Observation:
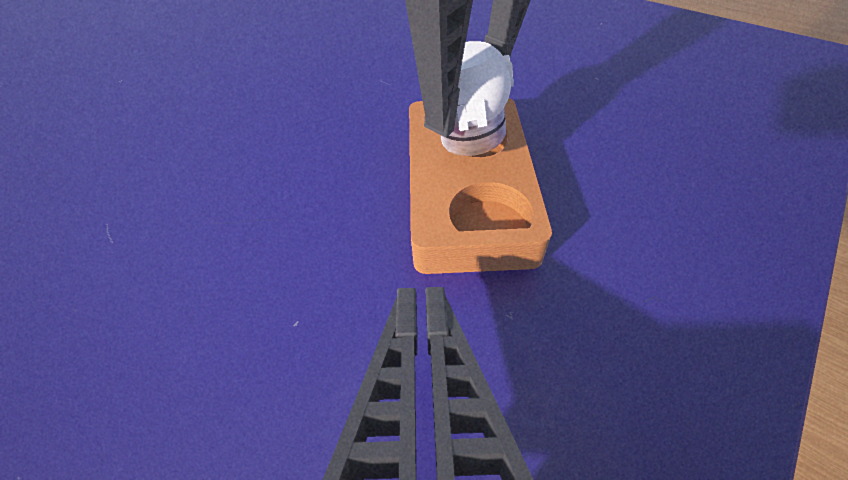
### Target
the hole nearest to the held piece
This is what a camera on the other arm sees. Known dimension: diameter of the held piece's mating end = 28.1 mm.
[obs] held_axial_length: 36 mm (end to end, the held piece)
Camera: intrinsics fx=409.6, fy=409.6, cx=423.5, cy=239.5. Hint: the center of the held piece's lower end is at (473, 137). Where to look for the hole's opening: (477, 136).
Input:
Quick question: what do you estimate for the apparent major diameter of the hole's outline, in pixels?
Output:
60
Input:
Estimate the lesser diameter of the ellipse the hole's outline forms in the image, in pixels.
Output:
37
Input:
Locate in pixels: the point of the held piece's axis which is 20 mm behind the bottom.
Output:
(467, 95)
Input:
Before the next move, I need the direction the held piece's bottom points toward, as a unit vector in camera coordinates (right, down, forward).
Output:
[0.21, 0.68, 0.70]
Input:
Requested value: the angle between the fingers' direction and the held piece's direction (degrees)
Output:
18.1
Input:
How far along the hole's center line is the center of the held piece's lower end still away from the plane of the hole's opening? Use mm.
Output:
11.7 mm
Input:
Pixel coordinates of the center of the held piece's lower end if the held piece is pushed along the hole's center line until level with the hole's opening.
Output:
(472, 158)
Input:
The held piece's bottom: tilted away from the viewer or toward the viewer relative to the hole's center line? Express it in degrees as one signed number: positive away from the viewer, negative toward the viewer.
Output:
-4.6
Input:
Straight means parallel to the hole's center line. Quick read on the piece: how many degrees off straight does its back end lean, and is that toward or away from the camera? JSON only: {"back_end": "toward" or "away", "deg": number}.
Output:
{"back_end": "away", "deg": 4.6}
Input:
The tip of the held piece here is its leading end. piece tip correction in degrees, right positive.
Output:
-10.5
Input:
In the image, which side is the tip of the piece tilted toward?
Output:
Right
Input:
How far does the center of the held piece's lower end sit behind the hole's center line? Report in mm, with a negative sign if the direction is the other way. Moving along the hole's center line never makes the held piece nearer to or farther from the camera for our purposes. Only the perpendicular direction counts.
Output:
-16.2
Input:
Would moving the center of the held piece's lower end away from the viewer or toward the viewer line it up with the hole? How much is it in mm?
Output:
16.2 mm away
